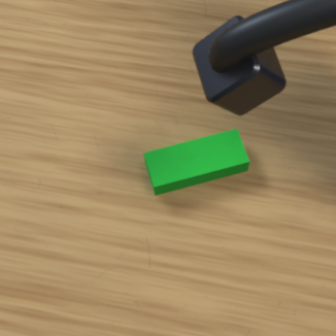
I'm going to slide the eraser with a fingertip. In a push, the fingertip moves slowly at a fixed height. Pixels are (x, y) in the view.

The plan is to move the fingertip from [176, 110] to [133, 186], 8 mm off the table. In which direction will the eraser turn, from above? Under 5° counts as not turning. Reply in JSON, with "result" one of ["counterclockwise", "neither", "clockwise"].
{"result": "counterclockwise"}
